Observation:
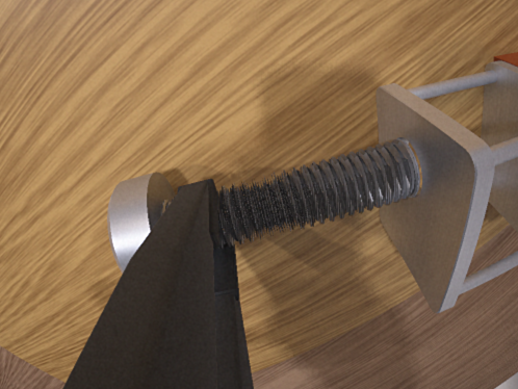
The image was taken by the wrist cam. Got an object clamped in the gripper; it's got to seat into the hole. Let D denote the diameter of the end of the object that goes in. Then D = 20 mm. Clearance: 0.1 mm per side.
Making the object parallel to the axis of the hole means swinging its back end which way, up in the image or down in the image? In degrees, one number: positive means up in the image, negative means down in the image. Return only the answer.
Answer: 0

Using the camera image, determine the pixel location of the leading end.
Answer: [406, 167]

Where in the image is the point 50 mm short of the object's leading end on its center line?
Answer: [260, 208]

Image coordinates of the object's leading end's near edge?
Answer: [417, 164]

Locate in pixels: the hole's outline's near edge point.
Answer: [419, 163]

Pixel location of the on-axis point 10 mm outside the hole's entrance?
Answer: [380, 175]

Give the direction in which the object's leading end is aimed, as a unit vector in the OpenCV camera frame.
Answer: [0.96, -0.25, -0.15]

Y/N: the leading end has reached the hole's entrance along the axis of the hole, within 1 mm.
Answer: Yes

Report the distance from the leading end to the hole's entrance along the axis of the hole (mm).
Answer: 0.2 mm

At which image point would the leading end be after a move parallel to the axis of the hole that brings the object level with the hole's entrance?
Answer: [406, 167]
